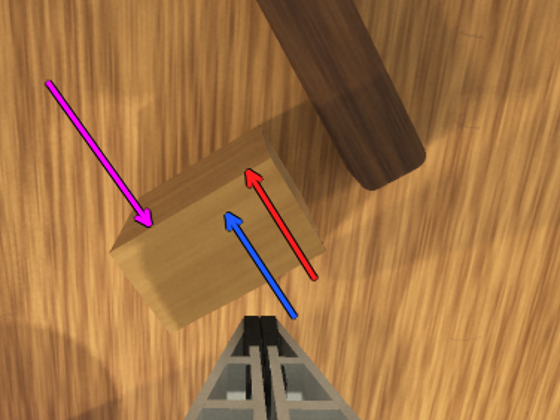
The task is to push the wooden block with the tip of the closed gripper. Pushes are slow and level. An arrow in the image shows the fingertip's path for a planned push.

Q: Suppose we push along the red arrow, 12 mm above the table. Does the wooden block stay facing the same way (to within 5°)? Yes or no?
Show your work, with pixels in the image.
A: The push goes from (314, 278) to (248, 172).
In the image, it goes mostly up.
The center of mass is at (218, 219). Projected to the push's height, it's at (219, 206).
The push's line passes right of the center of mass.
Pushing up, right of the center of mass, turns it counterclockwise.
Answer: No
